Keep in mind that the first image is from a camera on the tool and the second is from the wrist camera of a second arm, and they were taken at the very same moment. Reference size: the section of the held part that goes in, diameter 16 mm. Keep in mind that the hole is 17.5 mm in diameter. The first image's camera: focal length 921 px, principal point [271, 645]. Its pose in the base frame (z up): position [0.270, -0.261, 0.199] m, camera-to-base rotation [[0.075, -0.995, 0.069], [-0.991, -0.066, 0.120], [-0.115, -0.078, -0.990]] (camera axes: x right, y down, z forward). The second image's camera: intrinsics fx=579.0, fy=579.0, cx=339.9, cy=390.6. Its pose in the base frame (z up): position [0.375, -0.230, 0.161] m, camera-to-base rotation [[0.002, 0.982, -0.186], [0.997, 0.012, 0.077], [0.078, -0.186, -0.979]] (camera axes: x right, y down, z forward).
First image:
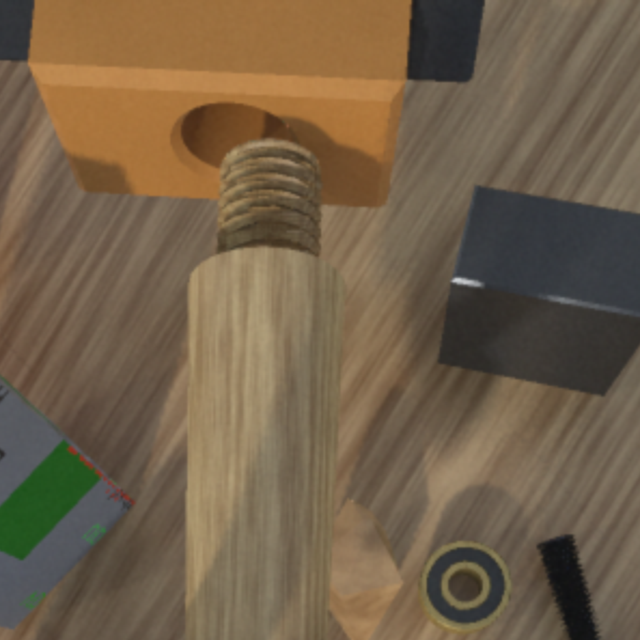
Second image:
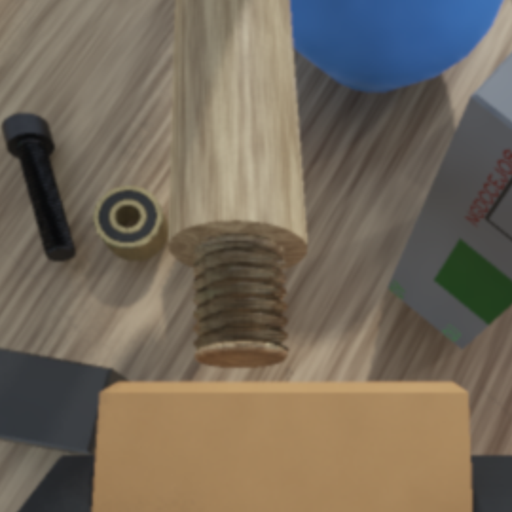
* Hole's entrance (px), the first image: [235, 147]
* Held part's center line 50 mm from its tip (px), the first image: [261, 488]
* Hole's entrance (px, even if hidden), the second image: [280, 394]
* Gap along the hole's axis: 5.4 mm
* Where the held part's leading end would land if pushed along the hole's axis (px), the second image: [241, 391]
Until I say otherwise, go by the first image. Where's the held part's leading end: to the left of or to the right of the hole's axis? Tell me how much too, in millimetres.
Right, 5.8 mm
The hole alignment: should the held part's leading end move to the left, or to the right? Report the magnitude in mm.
Left, 5.8 mm
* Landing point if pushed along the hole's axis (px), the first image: [273, 136]
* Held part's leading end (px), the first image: [271, 169]
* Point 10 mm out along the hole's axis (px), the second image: [281, 337]
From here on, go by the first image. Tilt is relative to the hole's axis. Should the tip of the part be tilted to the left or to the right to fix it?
The tip should be tilted to the right.
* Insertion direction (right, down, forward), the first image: [0.08, -0.99, 0.10]
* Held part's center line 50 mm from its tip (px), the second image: [235, 88]
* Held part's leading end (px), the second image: [241, 359]
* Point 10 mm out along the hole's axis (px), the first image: [230, 207]
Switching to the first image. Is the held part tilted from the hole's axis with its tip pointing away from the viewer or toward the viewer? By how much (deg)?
0 degrees
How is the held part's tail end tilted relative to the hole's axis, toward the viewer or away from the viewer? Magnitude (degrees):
0 degrees
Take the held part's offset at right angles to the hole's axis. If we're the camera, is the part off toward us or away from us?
toward us
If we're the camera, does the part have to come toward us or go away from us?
away from us
